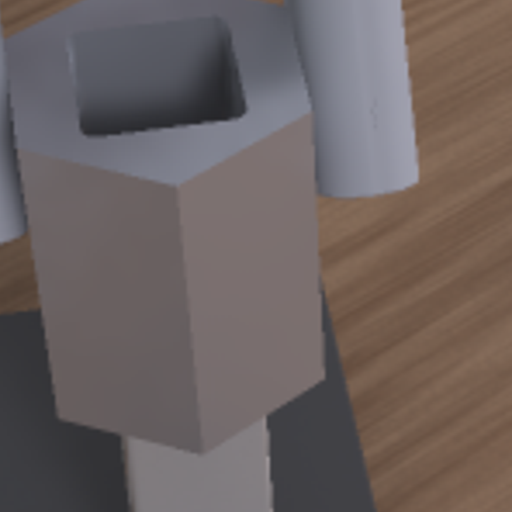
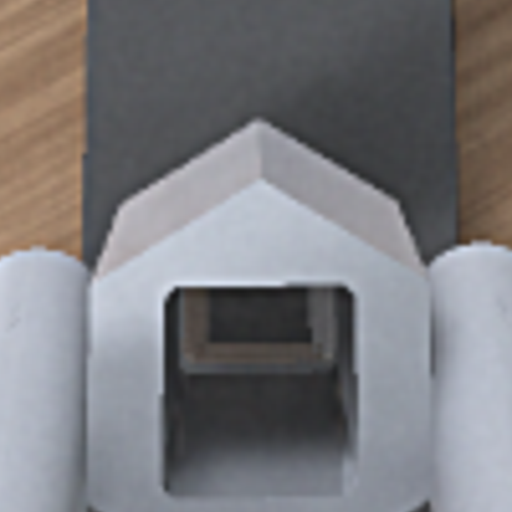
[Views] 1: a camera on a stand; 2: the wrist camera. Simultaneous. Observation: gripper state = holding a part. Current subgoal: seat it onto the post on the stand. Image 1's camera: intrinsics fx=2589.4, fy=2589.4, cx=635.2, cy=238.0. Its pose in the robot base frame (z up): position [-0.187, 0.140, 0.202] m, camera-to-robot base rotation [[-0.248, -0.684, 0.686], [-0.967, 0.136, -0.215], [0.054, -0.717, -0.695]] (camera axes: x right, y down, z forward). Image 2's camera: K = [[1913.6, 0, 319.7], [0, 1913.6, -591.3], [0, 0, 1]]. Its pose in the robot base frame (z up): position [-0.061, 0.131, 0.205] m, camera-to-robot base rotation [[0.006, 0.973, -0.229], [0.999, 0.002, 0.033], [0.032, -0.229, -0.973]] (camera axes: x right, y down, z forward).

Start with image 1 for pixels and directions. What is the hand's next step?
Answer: It's lined up and straight, so slide it straight on.
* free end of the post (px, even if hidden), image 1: (183, 348)
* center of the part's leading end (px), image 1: (183, 346)
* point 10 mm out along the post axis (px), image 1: (175, 268)
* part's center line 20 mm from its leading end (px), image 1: (166, 181)
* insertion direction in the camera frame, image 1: [-0.05, 0.72, 0.69]
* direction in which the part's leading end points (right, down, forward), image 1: [-0.05, 0.72, 0.70]
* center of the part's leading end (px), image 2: (258, 287)
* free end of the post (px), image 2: (258, 286)
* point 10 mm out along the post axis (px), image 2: (258, 313)
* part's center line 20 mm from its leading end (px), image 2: (259, 347)
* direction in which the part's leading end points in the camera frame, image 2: [-0.03, 0.23, 0.97]
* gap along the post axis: 0.0002 m
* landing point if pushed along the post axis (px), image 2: (258, 287)
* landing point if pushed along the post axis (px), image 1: (183, 347)
